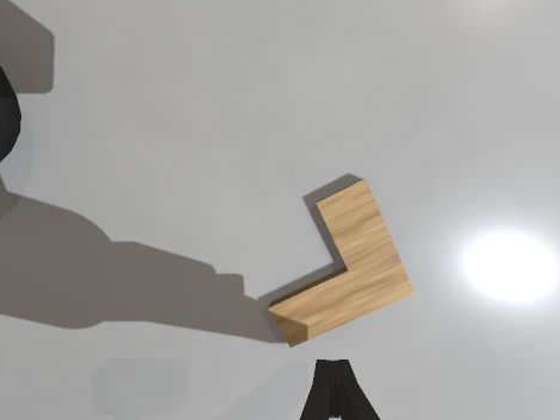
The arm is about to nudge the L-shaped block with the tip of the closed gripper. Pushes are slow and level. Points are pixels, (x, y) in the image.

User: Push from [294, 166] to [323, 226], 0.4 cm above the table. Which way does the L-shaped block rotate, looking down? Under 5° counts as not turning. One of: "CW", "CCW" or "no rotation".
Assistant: no rotation
